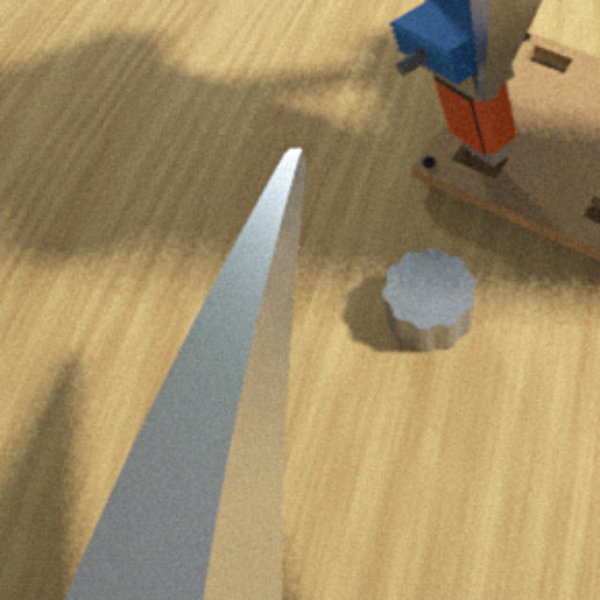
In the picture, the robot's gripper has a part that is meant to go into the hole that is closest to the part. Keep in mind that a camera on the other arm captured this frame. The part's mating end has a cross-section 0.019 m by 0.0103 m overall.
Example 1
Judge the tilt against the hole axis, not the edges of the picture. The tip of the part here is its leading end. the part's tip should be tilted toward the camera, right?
no
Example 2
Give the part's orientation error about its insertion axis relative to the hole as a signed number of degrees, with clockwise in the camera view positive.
22°
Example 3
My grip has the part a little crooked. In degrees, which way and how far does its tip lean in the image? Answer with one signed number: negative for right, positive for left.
-14°
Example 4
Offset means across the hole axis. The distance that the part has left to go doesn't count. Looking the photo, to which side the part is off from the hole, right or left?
Right
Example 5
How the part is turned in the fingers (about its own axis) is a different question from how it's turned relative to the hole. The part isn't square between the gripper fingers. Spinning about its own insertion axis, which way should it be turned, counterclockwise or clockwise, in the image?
clockwise
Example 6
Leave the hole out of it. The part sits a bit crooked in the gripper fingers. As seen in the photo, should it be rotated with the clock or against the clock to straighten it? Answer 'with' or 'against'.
with
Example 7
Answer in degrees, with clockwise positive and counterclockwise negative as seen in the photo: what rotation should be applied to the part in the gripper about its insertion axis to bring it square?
+15°
